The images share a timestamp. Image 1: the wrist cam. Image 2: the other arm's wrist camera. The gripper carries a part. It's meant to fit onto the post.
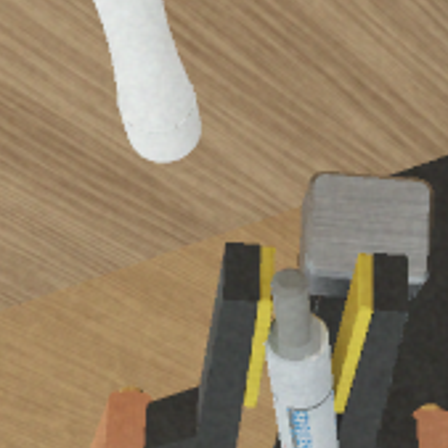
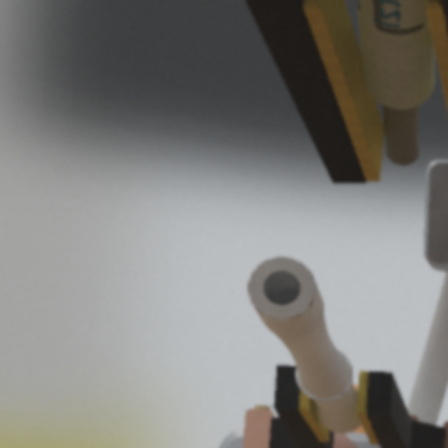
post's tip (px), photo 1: [288, 279]
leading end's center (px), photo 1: [164, 129]
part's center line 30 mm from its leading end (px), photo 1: [135, 24]
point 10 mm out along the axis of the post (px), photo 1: [283, 242]
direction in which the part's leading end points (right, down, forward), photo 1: [0.00, 0.28, 0.96]
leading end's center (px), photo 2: [281, 287]
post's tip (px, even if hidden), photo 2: [402, 155]
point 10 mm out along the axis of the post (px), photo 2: [404, 192]
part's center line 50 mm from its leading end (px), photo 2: [323, 370]
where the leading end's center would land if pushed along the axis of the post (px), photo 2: [274, 260]
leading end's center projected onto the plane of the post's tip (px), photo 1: [172, 163]

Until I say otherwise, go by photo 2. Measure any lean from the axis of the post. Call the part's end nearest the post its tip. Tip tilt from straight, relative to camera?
10° toward the camera.

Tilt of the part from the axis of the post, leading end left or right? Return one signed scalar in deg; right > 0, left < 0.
-3

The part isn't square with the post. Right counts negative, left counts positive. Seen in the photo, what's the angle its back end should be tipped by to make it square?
3°

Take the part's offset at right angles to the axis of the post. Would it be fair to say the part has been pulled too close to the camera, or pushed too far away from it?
pulled

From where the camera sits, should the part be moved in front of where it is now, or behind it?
behind
